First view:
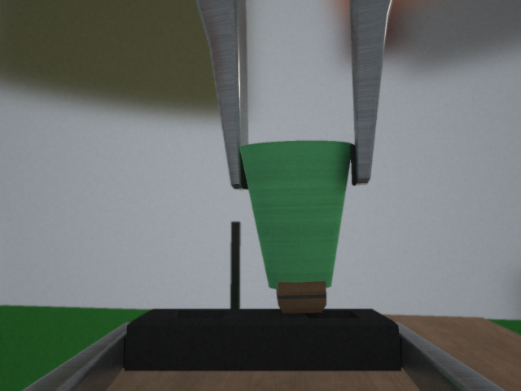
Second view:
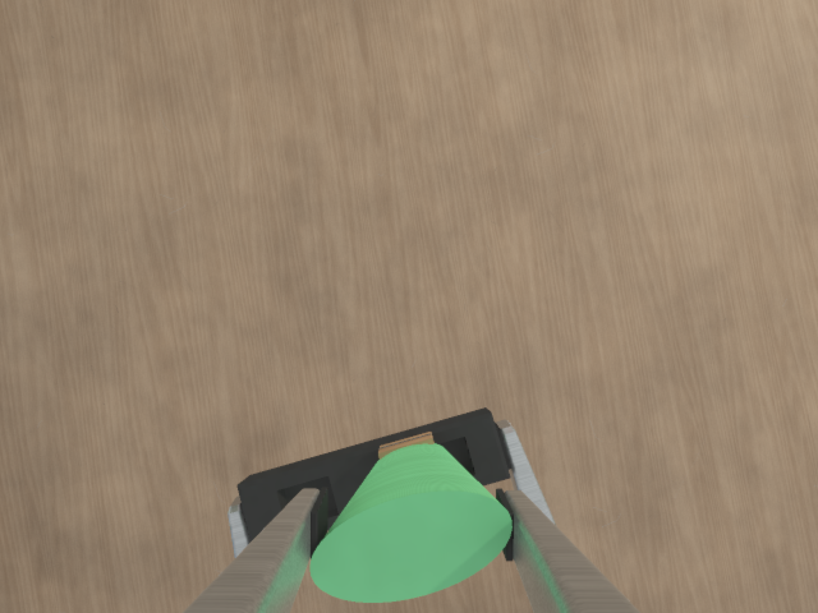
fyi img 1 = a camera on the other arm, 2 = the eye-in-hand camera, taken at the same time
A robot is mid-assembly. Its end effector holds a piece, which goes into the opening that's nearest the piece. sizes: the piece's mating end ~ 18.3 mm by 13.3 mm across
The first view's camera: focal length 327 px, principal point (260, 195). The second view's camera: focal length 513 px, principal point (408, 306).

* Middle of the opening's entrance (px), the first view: (330, 314)
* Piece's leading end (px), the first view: (300, 308)
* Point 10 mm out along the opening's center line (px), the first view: (329, 287)
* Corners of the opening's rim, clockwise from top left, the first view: (303, 310), (350, 310), (360, 318), (308, 318)
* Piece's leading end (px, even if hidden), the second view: (410, 454)
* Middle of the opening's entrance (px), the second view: (444, 463)
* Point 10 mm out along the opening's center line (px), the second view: (446, 470)
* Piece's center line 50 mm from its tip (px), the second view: (410, 517)
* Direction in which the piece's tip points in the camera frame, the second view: [0.00, -0.03, 1.00]
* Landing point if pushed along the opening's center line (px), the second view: (410, 453)
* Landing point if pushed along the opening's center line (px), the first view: (300, 310)

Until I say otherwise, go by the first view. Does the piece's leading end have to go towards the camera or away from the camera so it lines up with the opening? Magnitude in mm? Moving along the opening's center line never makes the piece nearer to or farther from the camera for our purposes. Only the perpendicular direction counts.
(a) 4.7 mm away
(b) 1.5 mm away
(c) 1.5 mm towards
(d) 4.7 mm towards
d

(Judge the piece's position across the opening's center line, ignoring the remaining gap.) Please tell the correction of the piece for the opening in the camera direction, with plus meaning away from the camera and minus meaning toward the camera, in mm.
-4.7 mm

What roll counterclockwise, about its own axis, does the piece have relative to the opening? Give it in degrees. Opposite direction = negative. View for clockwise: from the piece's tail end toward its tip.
0

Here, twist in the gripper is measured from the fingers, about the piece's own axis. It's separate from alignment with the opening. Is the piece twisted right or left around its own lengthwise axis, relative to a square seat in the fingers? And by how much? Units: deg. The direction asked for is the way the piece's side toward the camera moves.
Right, 16°

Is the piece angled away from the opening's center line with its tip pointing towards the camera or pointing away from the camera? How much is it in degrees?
Away, 6°

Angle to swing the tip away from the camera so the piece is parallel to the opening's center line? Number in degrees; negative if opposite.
-6
